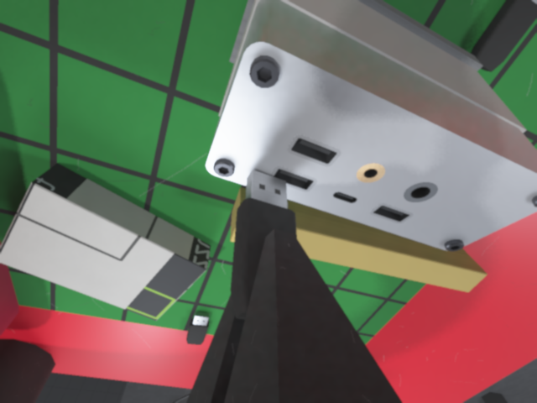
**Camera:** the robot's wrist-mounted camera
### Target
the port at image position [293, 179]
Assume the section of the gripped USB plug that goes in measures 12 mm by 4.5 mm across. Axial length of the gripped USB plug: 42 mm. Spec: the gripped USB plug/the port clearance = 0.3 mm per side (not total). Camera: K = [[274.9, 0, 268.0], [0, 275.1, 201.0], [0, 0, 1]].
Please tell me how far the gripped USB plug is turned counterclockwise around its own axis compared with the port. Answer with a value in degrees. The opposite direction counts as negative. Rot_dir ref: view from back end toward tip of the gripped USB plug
-4
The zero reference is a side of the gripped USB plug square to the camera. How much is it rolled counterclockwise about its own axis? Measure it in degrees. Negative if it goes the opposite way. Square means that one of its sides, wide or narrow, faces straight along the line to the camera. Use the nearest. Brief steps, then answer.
Across its tip, its midline runs from (249, 173) to (283, 184)
Square to the camera, that would run from (247, 179) to (285, 179)
So it's rolled about 27° clockwise
Final answer: -27
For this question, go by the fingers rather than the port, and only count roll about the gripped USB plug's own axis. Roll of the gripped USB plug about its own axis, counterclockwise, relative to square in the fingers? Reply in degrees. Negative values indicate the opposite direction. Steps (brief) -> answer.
Across its tip, its midline runs from (249, 173) to (283, 184)
Square in the fingers, that would run from (249, 173) to (283, 184)
So it's rolled about 0°
Final answer: 0
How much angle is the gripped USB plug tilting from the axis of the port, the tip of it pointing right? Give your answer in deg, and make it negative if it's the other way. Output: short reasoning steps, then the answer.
Tip at (266, 179)
10 mm back along its center line: (266, 204)
If it were straight, that would be at (264, 203)
The difference has a component of 2.1 px right
At about 3.37 px/mm, that's 2.1 / 3.37 = 0.6 mm
Its back end leans asin(0.6 / 10) = 3° that way, so its tip points left
Final answer: -3
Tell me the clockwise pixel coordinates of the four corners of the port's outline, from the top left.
(278, 168), (314, 180), (306, 190), (272, 178)
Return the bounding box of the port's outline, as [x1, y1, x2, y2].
[272, 168, 314, 190]
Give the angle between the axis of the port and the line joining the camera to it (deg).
47°
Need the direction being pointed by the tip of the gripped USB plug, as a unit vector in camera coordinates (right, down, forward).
[0.00, -0.81, 0.59]
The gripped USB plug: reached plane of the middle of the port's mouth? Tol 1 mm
Yes
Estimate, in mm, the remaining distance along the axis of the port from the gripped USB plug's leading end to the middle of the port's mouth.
0.6 mm
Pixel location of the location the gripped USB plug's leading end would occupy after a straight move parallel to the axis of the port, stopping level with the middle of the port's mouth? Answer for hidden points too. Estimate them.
(266, 177)
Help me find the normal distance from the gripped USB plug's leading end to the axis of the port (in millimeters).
8.5 mm
